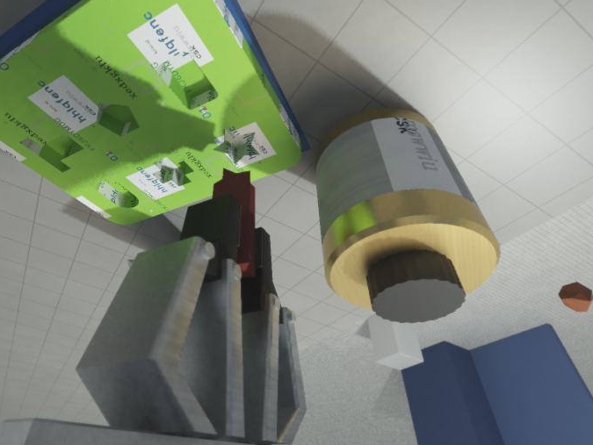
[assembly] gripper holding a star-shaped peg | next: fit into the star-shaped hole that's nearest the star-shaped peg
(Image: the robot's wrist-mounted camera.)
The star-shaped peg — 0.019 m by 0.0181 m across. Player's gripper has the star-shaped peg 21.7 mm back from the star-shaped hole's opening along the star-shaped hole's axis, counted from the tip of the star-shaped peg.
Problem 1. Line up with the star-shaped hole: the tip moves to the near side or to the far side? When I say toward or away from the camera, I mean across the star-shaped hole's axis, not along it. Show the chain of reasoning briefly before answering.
Tip at [235, 181], star-shaped hole at [237, 146]
Gap along the axis ≈ 21.7 mm
Pushed straight in, it lands at [236, 147]
Its miss has a component of 1.5 px to the far side
Scale that way ≈ 1.53 px/mm
Offset = 1.5 / 1.53 = 1.0 mm
So: near side

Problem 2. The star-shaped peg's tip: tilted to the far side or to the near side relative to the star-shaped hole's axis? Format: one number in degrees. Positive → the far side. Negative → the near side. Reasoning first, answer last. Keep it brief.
If it were straight, the star-shaped peg would be seen about 48° from end-on
It's seen about 49° from end-on
Its back end leans 49 - 48 = 1° to the far side, so its tip points to the near side
So: -1

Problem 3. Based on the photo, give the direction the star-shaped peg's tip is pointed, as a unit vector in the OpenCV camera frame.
[0.00, -0.79, 0.62]

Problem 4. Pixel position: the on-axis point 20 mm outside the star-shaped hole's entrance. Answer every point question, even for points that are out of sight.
[235, 177]

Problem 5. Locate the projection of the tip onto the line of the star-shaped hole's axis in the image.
[235, 179]
